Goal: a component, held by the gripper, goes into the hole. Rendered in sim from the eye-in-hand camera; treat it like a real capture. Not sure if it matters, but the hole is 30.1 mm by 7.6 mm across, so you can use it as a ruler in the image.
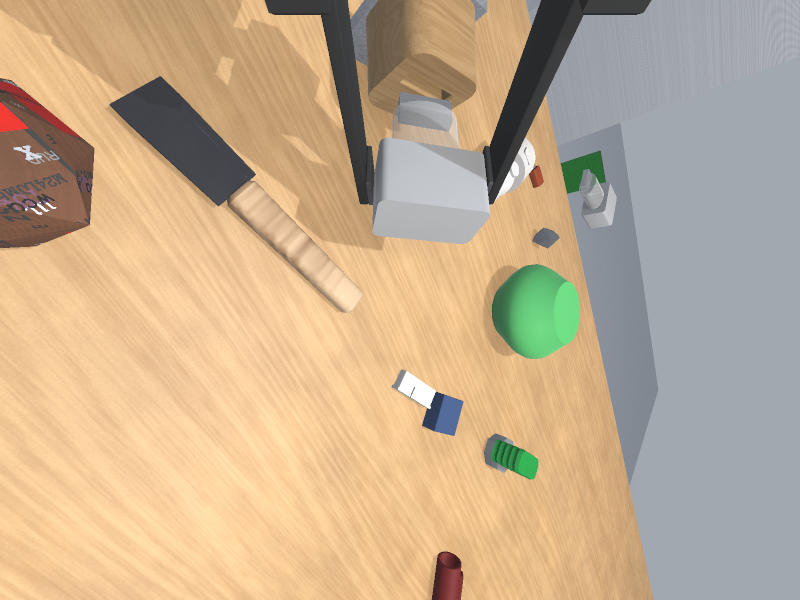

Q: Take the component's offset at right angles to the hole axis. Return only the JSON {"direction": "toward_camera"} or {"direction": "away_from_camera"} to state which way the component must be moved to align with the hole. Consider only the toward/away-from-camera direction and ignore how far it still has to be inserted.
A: {"direction": "toward_camera"}

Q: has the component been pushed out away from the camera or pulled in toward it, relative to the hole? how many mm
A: pushed out away from the camera, 2.2 mm

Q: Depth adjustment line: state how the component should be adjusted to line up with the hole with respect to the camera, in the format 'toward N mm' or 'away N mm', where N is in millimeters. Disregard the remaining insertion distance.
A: toward 2.2 mm

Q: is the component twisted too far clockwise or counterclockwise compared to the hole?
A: counterclockwise

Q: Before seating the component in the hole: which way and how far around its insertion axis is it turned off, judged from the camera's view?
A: counterclockwise 28.1°

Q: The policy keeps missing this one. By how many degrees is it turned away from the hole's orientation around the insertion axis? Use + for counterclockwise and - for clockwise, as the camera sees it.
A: 28.1°

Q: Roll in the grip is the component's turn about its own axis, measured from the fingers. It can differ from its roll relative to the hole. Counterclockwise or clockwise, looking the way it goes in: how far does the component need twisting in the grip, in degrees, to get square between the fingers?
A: counterclockwise, 11.1 degrees

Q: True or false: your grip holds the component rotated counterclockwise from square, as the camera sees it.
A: False

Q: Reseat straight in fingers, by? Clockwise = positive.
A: -11.1°

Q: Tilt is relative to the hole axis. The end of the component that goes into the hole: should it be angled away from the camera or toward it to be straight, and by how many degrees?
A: Toward the camera, 20.3°

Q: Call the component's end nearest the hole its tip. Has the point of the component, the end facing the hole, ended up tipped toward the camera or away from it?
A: Away from it

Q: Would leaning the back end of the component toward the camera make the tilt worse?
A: Yes

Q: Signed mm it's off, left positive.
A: 2.2 mm

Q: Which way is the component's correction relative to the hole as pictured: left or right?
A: Right

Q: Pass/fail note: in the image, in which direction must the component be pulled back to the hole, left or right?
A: Right
